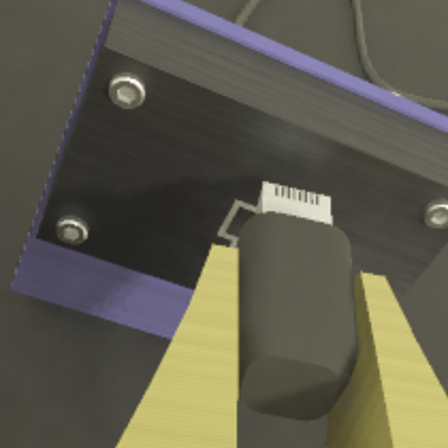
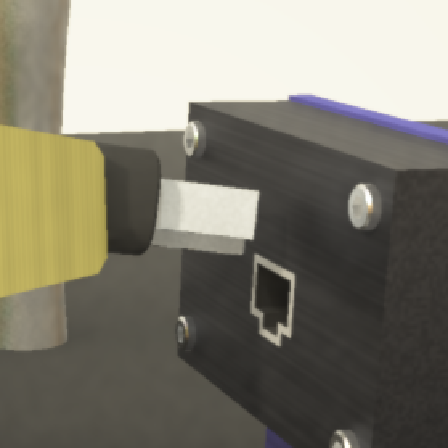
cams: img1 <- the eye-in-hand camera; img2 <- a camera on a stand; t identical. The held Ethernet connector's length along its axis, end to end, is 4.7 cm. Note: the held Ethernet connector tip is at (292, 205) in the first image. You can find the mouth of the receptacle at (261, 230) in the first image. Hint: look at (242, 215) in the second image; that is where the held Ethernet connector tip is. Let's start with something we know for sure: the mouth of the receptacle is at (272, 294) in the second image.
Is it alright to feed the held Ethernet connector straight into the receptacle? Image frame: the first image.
Not yet. Tilt the held Ethernet connector's tail end 8.8 degrees away from the camera, pivoting on its tip. Turn it 11.3 degrees clockwise, as seen from its tail end. Shift the held Ethernet connector 5.4 mm left and 10.6 mm away from the camera. Then guide it straight in.
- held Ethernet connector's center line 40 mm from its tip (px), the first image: (290, 355)
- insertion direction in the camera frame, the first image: [0.00, -0.73, 0.69]
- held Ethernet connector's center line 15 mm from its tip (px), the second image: (141, 203)
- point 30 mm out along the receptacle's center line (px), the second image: (74, 305)
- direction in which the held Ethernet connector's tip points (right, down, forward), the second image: [0.97, 0.08, 0.24]
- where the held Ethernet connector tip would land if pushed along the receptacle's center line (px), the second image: (279, 214)
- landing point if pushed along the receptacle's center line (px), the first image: (292, 184)

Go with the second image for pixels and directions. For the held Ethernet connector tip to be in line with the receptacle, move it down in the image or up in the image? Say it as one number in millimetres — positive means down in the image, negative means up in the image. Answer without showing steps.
11.4

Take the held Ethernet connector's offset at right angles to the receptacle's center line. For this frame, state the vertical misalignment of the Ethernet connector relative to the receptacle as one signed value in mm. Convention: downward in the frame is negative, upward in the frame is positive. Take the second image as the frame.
+11.4 mm
